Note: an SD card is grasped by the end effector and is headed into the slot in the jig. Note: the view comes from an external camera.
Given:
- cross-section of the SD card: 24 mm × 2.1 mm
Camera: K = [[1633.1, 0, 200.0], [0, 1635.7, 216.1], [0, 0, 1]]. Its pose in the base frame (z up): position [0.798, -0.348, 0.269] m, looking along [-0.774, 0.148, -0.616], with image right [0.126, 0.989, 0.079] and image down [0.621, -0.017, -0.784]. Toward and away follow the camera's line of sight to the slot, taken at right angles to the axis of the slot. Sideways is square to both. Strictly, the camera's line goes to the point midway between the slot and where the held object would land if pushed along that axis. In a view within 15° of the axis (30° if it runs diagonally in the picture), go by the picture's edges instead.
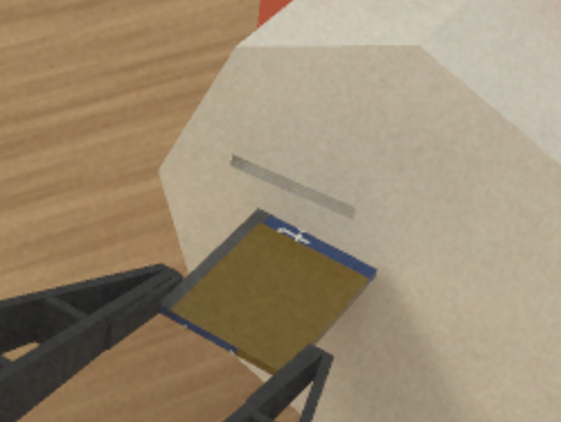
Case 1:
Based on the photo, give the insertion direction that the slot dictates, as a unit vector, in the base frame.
[-0.77, 0.64, 0.00]

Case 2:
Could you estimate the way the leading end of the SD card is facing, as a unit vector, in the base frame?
[-0.77, 0.64, 0.00]

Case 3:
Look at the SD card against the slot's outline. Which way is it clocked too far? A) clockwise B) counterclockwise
A
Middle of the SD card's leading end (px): (316, 242)
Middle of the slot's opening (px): (291, 186)
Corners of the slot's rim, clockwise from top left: (232, 154), (355, 207), (353, 220), (230, 166)
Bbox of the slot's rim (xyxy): [230, 154, 355, 220]
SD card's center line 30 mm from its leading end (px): (226, 335)
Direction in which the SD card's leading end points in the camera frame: [0.53, -0.49, 0.69]
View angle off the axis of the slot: 43.3°
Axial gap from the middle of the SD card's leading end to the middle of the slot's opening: 2 mm
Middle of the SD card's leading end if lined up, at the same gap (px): (286, 192)
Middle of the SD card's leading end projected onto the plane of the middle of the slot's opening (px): (322, 236)
